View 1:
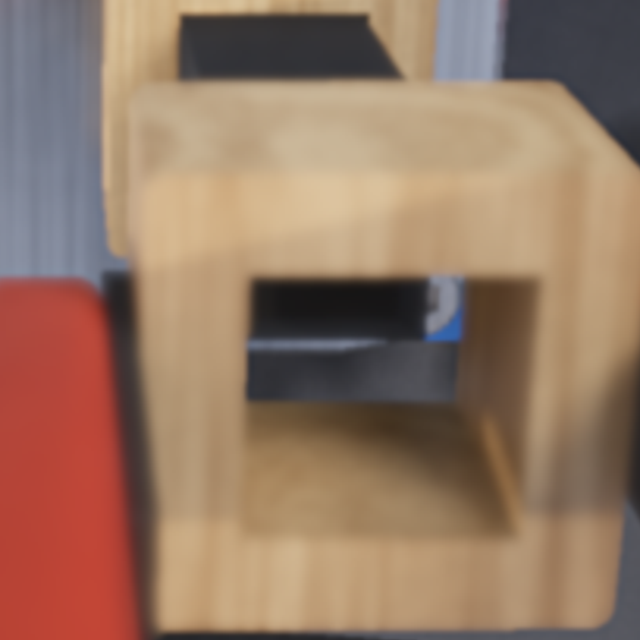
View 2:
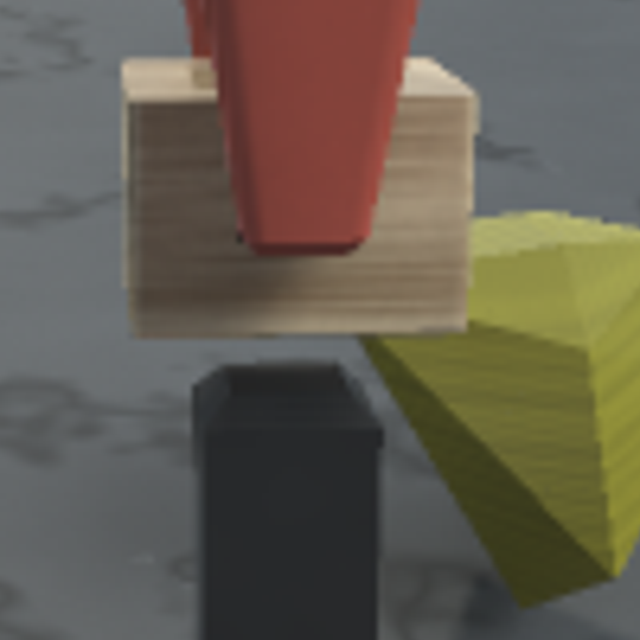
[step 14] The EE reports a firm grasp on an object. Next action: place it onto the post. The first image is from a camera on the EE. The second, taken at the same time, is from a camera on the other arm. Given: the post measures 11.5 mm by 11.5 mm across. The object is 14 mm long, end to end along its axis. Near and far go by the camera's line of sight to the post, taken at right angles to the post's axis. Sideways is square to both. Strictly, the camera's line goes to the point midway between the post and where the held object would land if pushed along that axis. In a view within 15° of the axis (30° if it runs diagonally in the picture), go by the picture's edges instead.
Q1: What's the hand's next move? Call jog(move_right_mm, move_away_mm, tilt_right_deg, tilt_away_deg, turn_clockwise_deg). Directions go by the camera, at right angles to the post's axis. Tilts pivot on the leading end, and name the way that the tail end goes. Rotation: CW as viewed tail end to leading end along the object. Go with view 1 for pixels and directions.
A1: jog(0.0, 0.0, 0, 0, 0)
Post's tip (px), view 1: (326, 250)
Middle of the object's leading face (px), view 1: (339, 287)
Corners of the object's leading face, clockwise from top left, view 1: (130, 81), (569, 80), (534, 479), (125, 479)
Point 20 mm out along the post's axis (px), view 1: (389, 416)
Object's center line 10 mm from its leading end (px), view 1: (371, 369)
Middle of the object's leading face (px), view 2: (285, 301)
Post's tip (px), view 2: (284, 376)
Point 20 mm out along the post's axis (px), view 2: (288, 66)
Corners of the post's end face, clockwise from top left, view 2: (223, 363), (335, 361), (349, 390), (231, 392)
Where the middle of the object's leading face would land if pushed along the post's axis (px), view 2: (284, 376)
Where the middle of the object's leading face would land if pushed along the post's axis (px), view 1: (326, 251)
